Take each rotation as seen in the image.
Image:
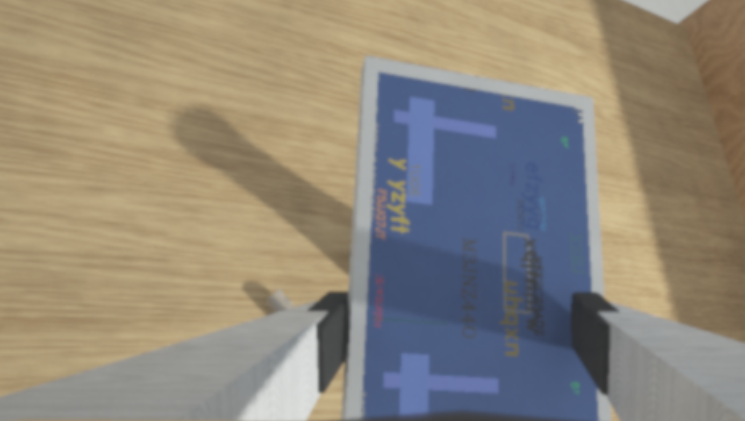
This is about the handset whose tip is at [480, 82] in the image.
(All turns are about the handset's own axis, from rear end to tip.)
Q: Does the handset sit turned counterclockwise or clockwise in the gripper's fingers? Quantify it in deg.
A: Clockwise, 18°
